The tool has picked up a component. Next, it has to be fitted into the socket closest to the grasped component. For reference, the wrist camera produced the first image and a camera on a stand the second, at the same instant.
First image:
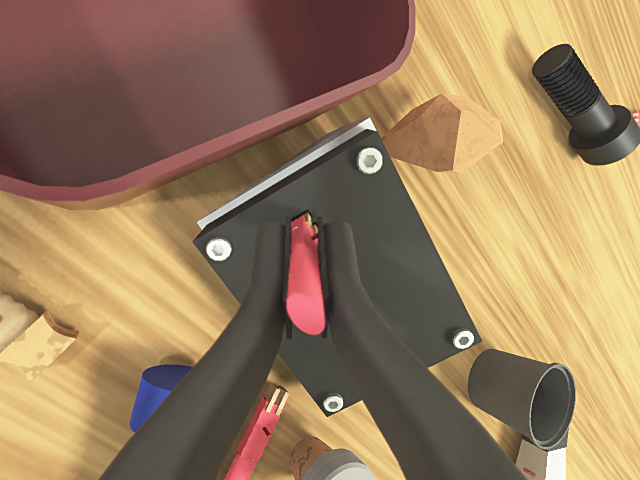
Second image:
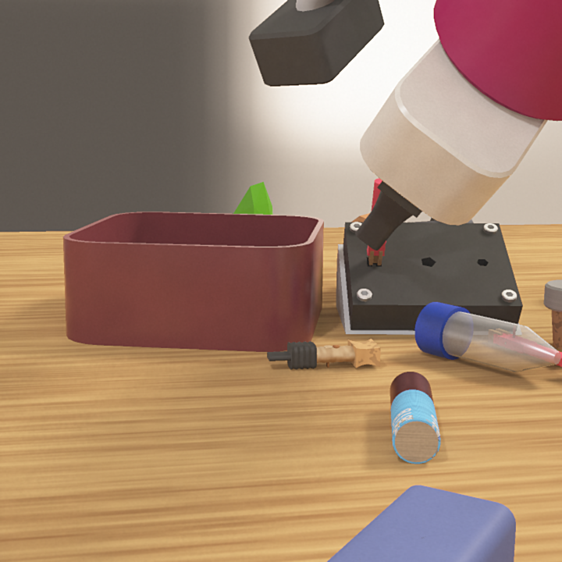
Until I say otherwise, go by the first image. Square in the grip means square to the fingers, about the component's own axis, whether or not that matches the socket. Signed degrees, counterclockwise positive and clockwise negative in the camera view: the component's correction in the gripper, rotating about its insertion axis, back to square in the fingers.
-30°

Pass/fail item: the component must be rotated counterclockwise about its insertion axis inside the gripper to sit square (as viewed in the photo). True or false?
False

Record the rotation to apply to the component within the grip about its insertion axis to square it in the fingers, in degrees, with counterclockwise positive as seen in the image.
-30°
